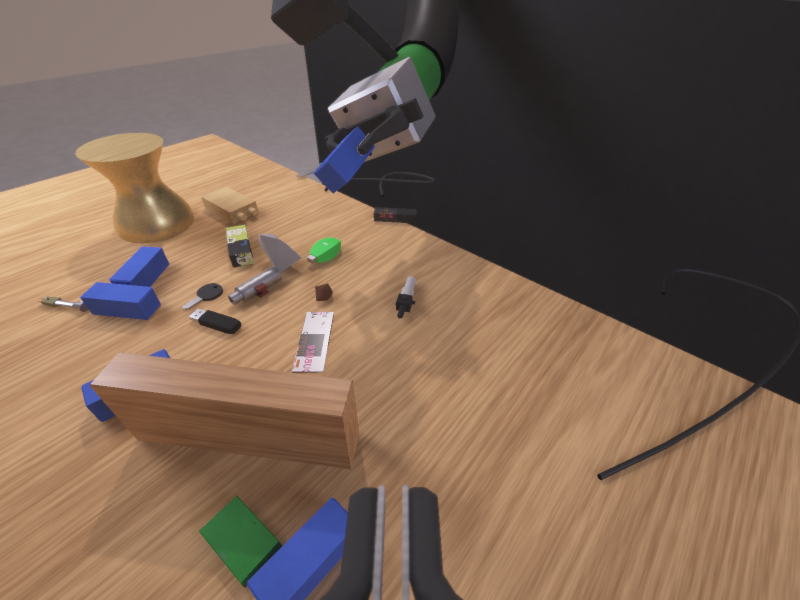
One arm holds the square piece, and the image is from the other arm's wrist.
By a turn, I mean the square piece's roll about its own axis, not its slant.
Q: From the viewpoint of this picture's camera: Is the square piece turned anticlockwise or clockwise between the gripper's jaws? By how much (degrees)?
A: 15° anticlockwise
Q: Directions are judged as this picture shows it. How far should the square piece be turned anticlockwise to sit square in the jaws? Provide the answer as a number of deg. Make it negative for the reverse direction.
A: -15
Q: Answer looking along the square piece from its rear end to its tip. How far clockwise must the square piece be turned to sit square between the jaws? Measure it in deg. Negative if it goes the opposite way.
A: -15
